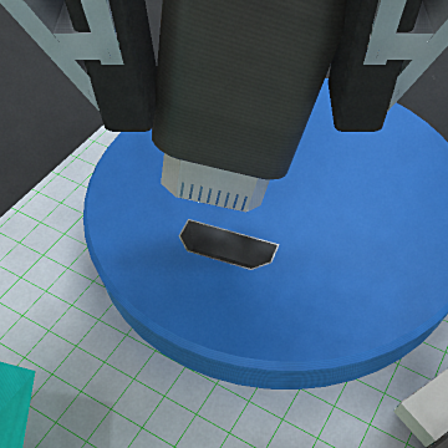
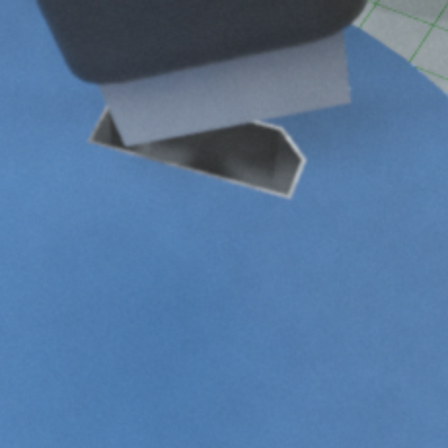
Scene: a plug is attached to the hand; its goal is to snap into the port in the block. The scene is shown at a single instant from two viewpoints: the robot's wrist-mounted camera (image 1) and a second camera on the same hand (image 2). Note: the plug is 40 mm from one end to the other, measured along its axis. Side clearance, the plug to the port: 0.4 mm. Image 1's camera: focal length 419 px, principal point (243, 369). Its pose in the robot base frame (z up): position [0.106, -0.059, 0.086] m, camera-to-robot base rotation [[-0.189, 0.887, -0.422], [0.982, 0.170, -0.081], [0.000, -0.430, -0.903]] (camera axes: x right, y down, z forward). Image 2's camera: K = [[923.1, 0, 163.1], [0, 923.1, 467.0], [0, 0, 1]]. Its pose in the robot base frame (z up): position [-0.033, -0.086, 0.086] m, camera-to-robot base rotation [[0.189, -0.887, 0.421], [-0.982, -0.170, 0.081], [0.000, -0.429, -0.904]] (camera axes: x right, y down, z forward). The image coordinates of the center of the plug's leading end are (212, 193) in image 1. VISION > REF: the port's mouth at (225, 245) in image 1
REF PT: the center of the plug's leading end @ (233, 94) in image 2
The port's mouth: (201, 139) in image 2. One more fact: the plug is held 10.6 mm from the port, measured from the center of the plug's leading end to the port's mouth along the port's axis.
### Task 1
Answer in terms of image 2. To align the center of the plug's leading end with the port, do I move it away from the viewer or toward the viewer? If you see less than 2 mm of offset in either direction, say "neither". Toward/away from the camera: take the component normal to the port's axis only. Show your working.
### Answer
Image 2: bottom at (233, 94), port at (201, 139)
Image 1: bottom at (212, 193), port at (225, 245)
Let g be the gap along the axis, d the offset away from image 2's camera, and s the offset to the right in image 2
s ≈ 3.0 mm
In image 2 it looks 4.2 mm out along the axis: 0.71 g + 0.71 d - 0.01 s = 4.2
In image 1 it looks 10.8 mm out along the axis: 0.67 g - 0.74 d + 0.1 s = 10.8
Solving: g = 10.6 mm, d = -4.6 mm
=> Away
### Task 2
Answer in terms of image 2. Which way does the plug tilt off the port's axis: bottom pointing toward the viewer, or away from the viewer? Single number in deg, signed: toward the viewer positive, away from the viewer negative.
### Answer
-6
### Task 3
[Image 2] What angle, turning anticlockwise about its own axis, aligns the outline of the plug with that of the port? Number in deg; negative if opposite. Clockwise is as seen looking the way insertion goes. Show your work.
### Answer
Across its bottom, its midline runs from (126, 116) to (347, 71)
Matched to the port, that would run from (132, 85) to (343, 104)
So it's rolled about 20° anticlockwise
=> -20
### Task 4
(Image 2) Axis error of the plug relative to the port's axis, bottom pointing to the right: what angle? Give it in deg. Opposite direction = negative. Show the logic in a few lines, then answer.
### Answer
Bottom at (233, 94)
10 mm back along its center line: (211, 11)
If it were straight, that would be at (241, 1)
The difference has a component of 29.7 px to the left
At about 11.72 px/mm, that's 29.7 / 11.72 = 2.5 mm
Its back end leans asin(2.5 / 10) = 14° that way, so its bottom points to the right
=> 14
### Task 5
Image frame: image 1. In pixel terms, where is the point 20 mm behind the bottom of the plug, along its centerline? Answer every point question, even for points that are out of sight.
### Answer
(234, 96)
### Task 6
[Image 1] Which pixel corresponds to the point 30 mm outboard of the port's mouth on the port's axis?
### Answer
(219, 119)
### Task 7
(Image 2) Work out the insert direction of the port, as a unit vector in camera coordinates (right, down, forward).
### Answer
[0.00, 0.43, 0.90]
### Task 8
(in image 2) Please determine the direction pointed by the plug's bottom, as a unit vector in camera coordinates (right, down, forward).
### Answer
[0.26, 0.34, 0.90]
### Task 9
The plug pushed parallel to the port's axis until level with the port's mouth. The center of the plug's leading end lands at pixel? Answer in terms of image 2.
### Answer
(226, 174)
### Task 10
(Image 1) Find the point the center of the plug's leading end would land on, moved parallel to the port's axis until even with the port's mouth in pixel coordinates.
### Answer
(215, 229)
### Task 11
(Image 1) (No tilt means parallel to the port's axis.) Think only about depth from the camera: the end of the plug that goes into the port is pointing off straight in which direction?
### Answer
Toward the camera
